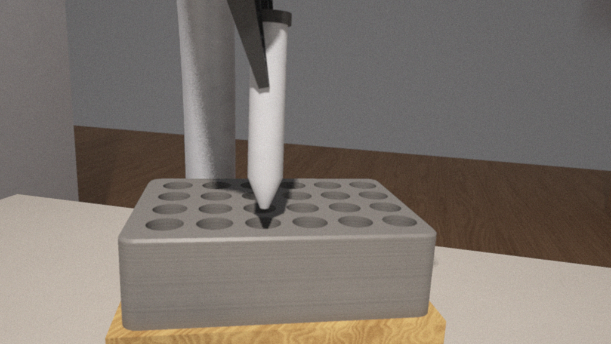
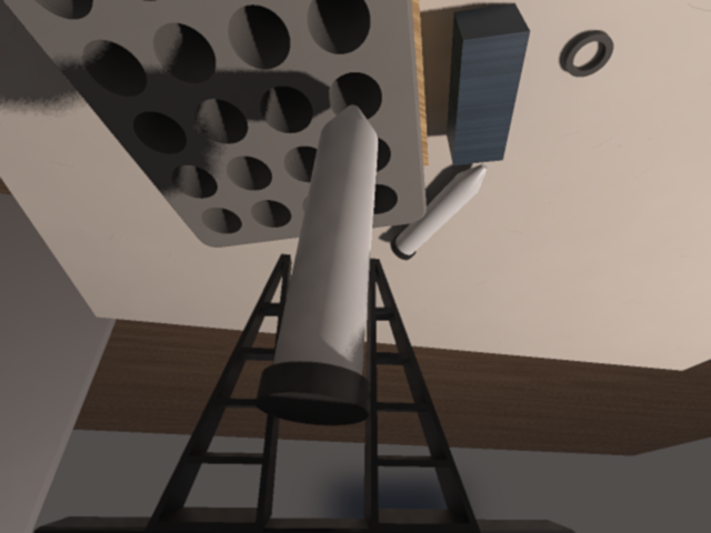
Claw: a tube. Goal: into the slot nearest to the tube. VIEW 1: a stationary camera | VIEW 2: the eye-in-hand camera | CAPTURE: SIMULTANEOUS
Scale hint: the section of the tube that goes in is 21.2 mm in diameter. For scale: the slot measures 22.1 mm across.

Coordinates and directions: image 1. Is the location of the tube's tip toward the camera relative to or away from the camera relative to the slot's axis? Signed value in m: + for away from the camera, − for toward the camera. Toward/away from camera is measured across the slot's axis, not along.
+0.0008
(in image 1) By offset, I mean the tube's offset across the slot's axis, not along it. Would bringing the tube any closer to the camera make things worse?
No
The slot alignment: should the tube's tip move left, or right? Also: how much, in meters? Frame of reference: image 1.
Left, 0.0005 m
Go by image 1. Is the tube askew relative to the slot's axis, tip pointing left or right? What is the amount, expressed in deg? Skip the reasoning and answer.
0°
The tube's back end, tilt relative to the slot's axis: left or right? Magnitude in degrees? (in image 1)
0°
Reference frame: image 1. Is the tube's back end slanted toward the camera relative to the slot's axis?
No
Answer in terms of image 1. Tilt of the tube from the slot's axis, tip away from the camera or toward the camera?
Toward
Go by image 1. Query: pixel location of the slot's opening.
(263, 222)
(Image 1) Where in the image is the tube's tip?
(264, 207)
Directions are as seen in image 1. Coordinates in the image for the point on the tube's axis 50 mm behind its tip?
(266, 125)
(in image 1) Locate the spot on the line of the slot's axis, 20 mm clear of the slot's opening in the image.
(263, 191)
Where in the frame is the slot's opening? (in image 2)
(355, 98)
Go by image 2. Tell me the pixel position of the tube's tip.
(353, 111)
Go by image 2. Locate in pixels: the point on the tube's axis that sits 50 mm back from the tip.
(340, 203)
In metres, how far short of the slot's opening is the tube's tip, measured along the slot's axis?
0.0093 m
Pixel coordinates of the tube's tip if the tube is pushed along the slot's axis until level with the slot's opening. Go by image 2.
(353, 97)
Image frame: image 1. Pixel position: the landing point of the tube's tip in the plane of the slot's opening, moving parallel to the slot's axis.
(264, 222)
